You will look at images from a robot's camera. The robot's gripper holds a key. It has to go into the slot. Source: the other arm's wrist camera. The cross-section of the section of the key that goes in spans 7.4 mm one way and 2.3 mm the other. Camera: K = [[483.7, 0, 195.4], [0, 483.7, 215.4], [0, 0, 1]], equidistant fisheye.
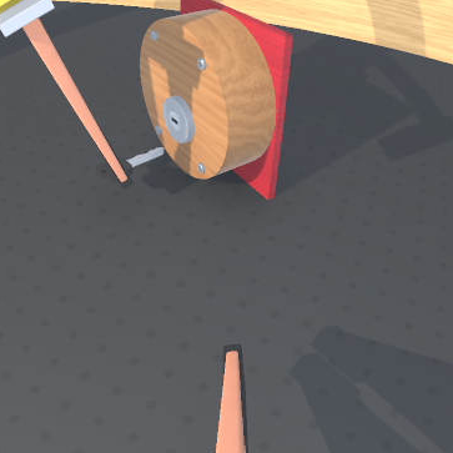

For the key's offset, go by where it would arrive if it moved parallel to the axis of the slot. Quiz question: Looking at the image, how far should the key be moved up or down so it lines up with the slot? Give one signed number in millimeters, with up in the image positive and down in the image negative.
+15.2 mm
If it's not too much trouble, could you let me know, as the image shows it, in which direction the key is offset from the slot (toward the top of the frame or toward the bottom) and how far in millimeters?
Toward the bottom of the frame, 15.2 mm
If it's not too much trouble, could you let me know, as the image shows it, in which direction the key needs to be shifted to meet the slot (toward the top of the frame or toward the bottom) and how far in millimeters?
Toward the top of the frame, 15.2 mm
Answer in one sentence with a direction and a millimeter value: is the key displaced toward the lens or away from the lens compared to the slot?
It is displaced 17.1 mm away from the lens.
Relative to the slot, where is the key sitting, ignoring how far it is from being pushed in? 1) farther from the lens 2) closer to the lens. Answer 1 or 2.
1
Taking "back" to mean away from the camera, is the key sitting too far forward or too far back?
too far back
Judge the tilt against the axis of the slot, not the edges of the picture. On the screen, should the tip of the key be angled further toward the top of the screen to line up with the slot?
No
